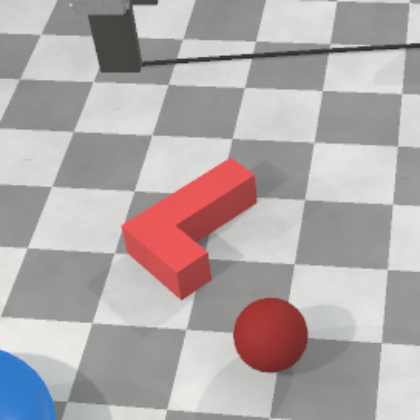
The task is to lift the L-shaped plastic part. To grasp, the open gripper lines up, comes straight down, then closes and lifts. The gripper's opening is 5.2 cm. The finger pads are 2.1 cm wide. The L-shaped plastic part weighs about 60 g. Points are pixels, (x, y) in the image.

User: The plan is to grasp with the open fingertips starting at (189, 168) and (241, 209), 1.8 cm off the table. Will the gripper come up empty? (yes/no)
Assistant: no
